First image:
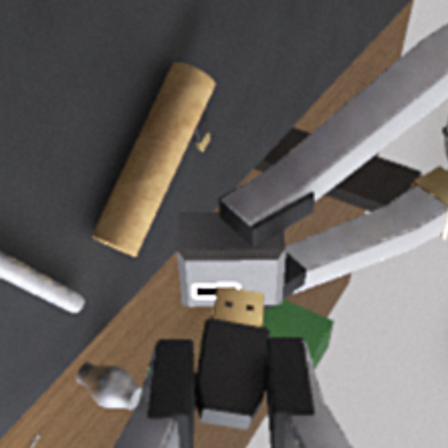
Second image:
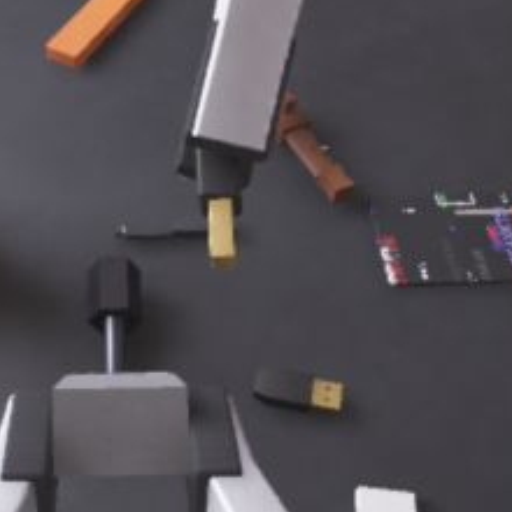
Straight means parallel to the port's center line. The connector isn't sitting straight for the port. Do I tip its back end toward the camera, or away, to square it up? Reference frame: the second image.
Toward
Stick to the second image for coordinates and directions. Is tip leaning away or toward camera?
toward
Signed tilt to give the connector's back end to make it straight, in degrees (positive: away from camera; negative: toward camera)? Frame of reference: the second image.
-6°
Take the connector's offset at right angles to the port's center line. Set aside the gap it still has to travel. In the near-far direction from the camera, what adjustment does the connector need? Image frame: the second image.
Move it farther from the camera.
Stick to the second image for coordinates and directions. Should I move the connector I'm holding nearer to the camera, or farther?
I should move it farther.
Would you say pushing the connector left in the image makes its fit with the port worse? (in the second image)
No
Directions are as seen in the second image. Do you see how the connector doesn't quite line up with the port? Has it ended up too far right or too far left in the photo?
It's ended up too far right.
